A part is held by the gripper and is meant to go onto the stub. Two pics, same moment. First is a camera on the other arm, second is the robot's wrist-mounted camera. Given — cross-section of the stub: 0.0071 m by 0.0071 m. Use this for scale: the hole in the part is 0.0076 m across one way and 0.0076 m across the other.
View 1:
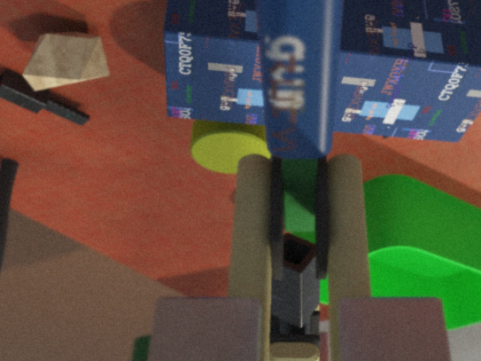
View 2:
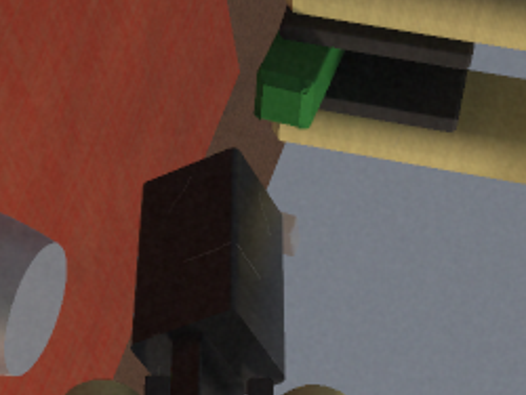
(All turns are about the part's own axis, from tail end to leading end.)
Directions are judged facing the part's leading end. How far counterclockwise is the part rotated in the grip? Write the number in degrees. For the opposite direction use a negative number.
-29

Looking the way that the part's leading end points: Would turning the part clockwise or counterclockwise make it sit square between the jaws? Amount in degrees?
29° clockwise

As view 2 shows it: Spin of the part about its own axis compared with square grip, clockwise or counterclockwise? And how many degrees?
29° counterclockwise

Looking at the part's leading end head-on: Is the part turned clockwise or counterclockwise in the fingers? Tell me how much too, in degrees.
29° clockwise
